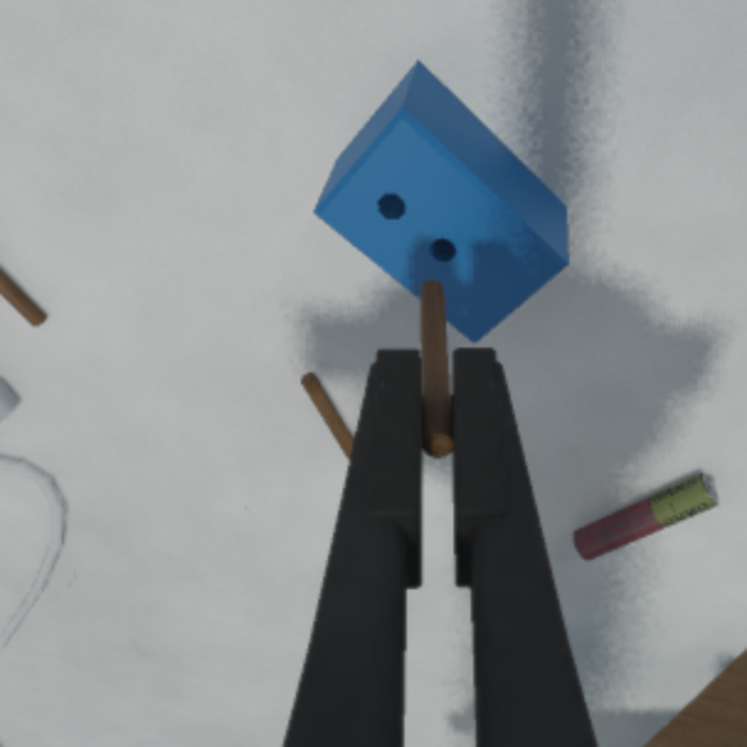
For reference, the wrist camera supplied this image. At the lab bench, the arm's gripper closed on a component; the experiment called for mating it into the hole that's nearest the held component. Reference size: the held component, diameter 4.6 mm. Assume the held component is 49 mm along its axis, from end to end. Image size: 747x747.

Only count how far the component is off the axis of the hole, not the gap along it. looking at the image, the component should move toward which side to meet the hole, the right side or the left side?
the right side
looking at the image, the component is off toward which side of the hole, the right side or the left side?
the left side
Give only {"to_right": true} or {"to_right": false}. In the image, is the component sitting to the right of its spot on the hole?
{"to_right": false}
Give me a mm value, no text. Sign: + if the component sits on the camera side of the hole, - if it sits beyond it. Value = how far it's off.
-3.7
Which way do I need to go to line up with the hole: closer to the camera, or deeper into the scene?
Closer to the camera.
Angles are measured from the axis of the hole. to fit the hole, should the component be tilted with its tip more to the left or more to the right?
right
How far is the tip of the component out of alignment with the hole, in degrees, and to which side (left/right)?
6 degrees, left
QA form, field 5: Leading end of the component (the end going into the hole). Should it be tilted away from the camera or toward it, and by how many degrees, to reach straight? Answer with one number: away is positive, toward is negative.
-5°
